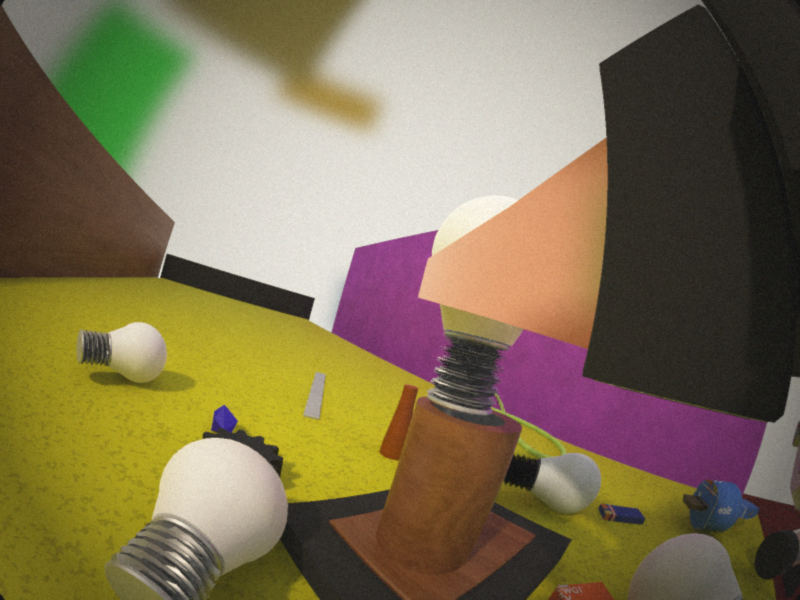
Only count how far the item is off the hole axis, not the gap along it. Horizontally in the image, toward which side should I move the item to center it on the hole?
The right.

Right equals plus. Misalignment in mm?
-5 mm

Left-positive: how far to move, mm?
-5 mm
